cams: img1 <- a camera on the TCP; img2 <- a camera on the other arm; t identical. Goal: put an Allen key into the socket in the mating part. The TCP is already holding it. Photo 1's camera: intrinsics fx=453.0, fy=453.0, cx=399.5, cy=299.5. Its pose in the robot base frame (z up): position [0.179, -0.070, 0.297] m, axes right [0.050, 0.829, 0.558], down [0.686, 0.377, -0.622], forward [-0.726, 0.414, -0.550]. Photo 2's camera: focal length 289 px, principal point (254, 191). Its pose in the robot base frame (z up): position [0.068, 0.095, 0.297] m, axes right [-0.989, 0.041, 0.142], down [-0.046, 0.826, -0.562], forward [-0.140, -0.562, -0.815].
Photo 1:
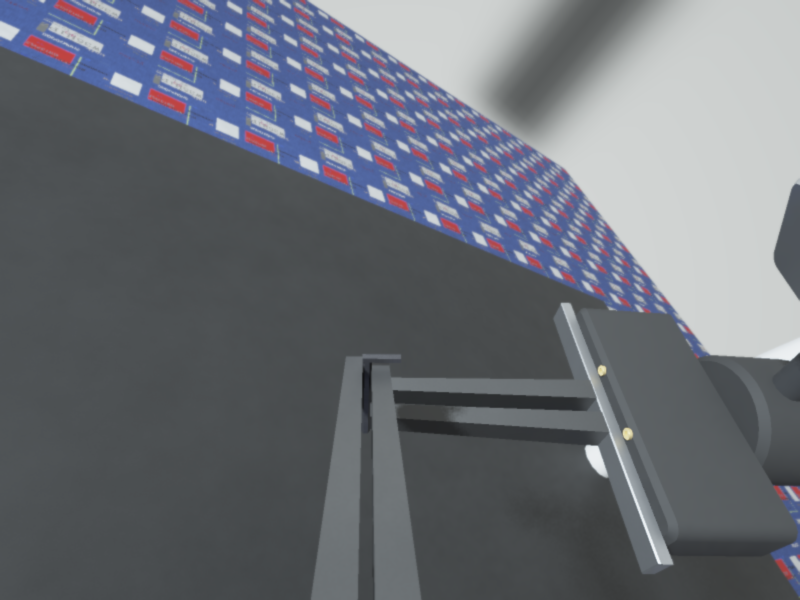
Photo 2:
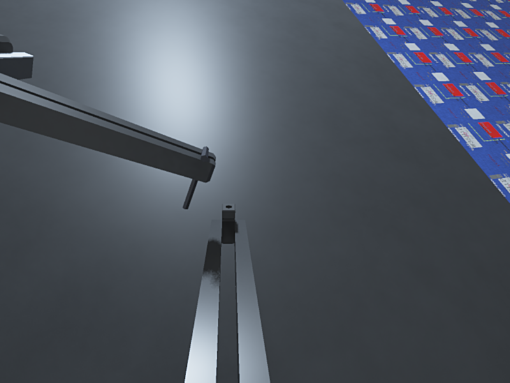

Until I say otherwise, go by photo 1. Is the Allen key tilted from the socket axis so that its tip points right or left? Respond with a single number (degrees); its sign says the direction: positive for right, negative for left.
0

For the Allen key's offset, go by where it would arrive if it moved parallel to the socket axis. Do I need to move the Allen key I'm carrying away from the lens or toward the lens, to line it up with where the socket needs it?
I need to move it away from the lens.

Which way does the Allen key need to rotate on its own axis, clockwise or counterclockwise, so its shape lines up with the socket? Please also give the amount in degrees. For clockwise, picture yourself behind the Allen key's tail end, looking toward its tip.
Can't tell exactly from this view: probably between 17° clockwise and 18° counterclockwise. A closer look or another angle would help.

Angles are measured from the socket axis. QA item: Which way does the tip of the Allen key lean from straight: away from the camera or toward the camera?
The tip leans 19° toward the camera.

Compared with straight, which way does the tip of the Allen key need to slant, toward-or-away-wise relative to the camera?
Away from the camera
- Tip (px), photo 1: (365, 431)
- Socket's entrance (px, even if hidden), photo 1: (357, 382)
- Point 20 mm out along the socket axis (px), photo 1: (357, 354)
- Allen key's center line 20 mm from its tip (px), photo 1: (366, 390)
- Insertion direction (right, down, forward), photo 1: [-0.07, 0.70, 0.71]
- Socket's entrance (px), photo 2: (228, 206)
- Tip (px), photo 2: (185, 208)
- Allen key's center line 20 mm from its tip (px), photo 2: (196, 176)
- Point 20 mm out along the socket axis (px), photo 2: (229, 174)
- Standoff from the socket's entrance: 1 mm
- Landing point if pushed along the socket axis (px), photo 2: (185, 210)
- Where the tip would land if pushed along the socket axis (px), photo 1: (365, 432)
